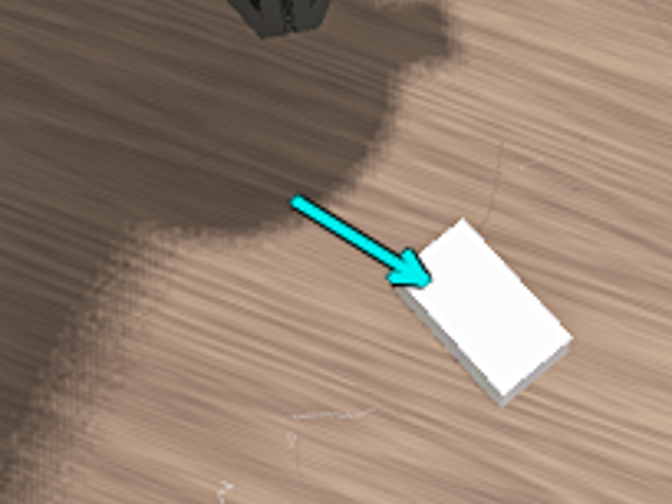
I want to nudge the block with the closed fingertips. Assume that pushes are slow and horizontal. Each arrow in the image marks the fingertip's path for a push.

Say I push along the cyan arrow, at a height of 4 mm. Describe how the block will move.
It slides along with almost no turn.

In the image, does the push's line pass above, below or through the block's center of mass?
Through it

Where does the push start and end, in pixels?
From [296, 201] to [422, 279]
